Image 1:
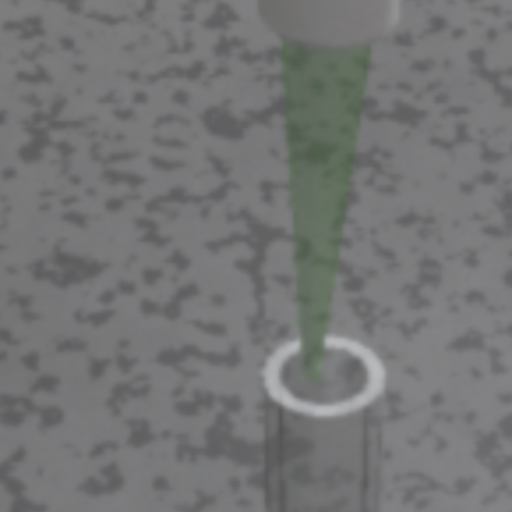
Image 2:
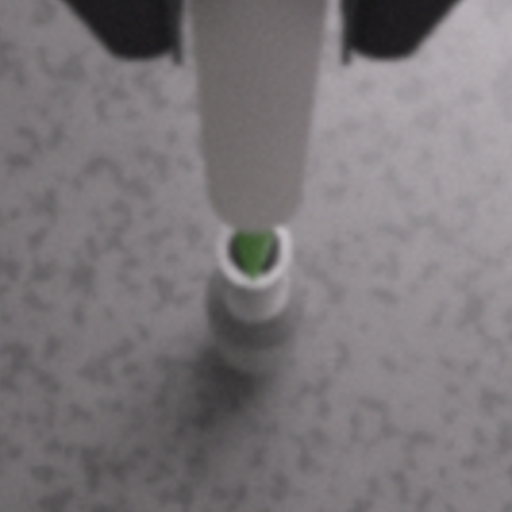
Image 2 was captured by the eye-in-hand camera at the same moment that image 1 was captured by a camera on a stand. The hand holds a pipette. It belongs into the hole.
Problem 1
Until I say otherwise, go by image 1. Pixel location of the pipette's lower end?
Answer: (310,378)

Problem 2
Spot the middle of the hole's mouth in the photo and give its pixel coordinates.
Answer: (324,375)

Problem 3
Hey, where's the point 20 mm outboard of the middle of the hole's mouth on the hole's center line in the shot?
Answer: (325,186)

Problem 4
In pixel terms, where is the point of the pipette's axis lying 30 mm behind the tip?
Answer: (326,55)

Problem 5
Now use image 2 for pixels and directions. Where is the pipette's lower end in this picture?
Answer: (253,277)

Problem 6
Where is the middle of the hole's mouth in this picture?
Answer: (254,249)

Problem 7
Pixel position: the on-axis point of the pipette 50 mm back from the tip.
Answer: (256,119)

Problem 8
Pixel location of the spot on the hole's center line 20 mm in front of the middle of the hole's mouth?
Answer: (253,214)

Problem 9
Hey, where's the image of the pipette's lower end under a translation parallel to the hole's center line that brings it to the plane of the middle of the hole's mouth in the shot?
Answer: (253,281)

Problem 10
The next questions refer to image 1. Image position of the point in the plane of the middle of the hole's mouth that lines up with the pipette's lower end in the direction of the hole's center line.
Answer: (310,408)

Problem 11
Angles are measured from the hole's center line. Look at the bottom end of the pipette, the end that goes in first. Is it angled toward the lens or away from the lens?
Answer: toward

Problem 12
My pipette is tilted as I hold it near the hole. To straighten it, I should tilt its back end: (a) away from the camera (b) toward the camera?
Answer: b

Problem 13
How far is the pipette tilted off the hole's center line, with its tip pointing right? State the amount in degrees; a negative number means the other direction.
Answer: -2

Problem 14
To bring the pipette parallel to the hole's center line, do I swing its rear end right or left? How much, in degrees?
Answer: left, 2°

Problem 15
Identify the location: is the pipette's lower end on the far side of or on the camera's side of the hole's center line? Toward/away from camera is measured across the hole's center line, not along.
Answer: camera's side

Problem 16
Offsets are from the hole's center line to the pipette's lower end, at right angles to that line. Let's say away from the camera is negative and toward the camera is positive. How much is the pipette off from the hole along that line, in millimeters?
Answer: +4.4 mm

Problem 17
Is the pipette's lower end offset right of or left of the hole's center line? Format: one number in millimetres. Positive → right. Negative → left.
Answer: -1.2

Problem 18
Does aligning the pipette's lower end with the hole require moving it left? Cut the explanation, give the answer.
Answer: no

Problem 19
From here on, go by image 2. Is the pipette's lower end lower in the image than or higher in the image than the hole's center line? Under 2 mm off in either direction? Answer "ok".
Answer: lower

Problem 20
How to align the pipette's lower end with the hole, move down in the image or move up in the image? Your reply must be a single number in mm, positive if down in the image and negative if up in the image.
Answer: -4.6
